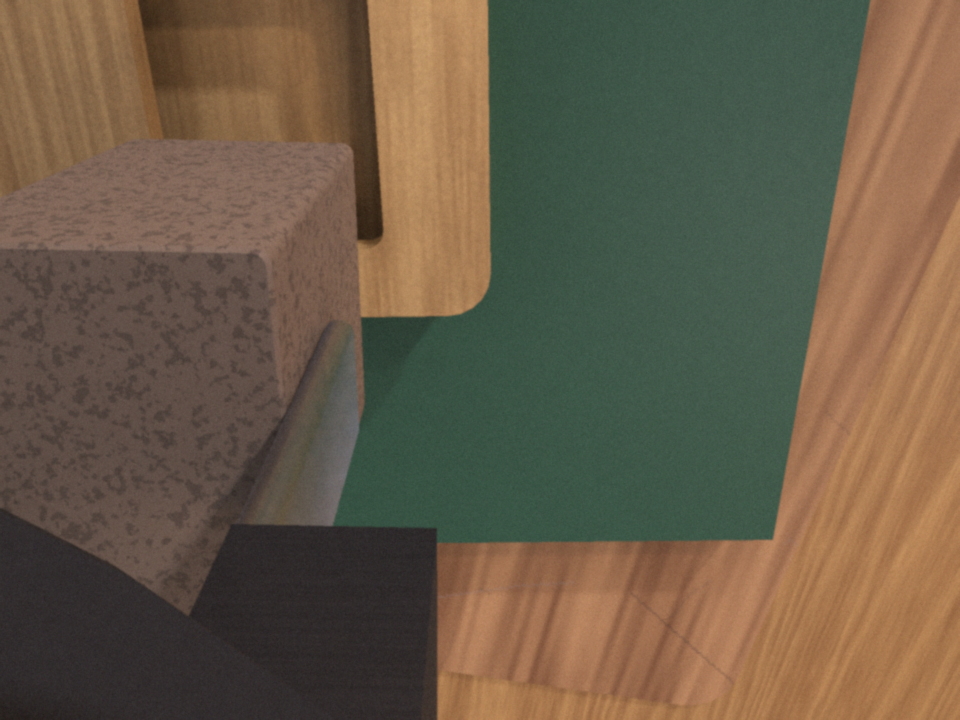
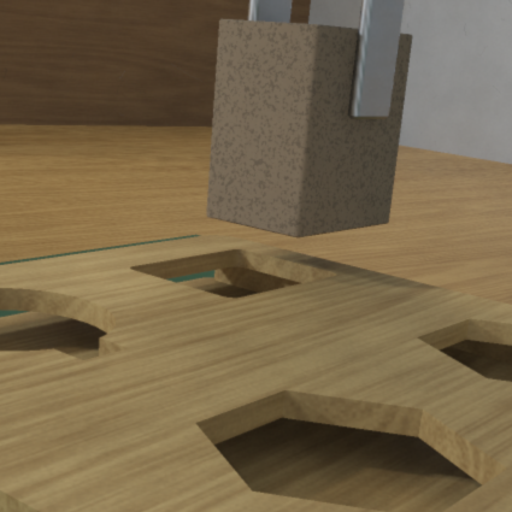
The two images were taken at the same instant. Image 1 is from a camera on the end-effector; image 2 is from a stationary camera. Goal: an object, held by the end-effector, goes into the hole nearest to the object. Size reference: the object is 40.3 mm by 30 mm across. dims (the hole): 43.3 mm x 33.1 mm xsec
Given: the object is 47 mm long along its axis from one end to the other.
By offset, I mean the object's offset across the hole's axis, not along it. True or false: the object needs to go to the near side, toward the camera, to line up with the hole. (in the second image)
True

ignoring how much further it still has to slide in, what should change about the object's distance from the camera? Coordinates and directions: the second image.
make it closer

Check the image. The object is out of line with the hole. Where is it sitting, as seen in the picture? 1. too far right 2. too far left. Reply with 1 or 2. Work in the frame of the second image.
1
